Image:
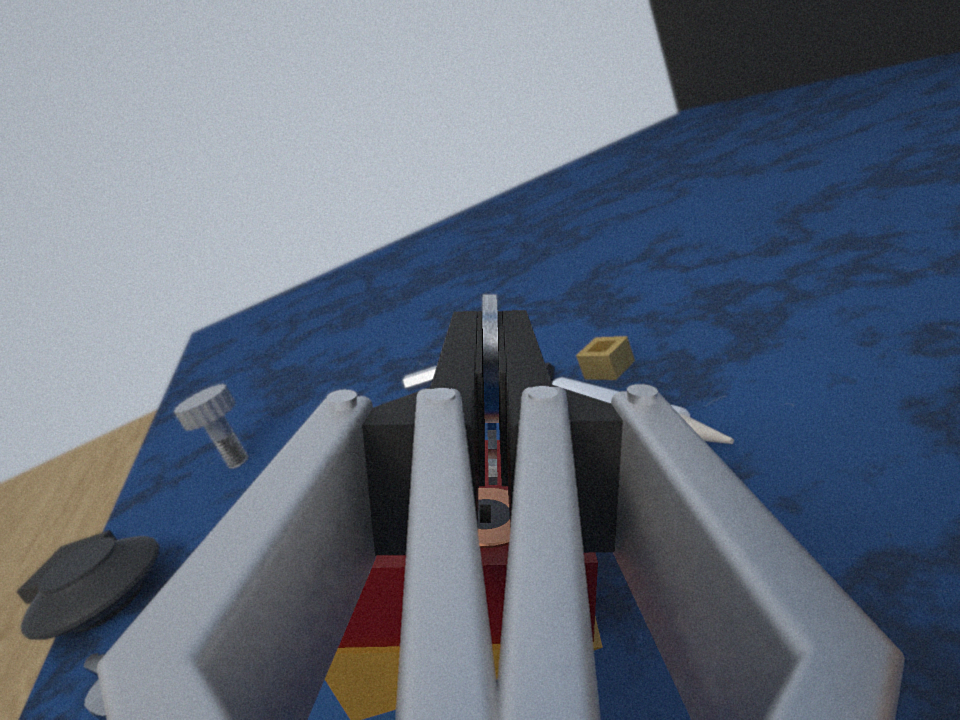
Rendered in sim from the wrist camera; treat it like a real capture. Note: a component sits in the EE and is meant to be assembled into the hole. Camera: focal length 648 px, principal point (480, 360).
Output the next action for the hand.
Shift the component 0.21 cm to the left. Then slide it straight in.
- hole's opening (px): (485, 513)
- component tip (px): (493, 482)
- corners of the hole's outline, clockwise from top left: (479, 504), (490, 504), (491, 522), (479, 523)
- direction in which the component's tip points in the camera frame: [0.02, 0.93, 0.37]
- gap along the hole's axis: 0.89 cm
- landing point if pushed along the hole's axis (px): (493, 512)
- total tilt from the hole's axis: 0°
